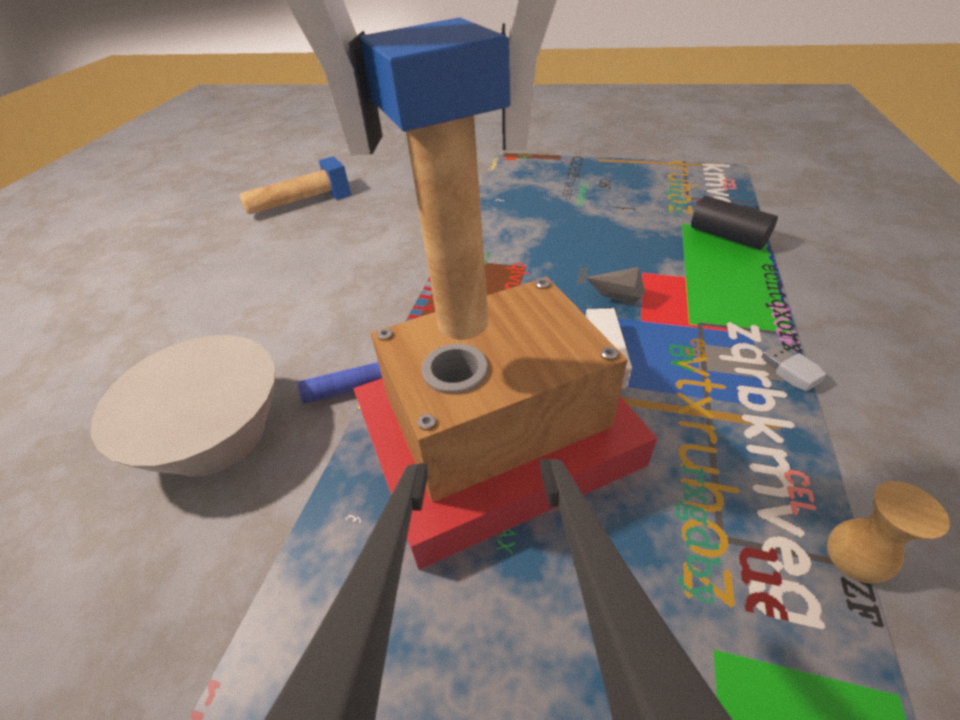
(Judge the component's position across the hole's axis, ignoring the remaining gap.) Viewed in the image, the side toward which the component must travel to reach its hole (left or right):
Left
